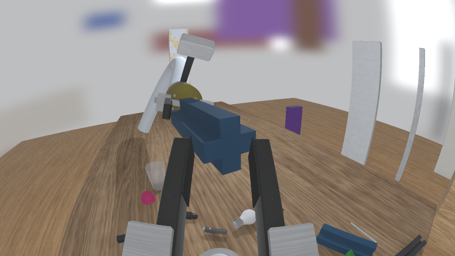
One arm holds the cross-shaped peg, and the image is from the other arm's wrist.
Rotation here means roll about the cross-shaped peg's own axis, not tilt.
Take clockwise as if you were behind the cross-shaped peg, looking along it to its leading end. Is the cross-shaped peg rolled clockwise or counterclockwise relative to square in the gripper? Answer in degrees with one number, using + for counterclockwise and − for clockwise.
-16
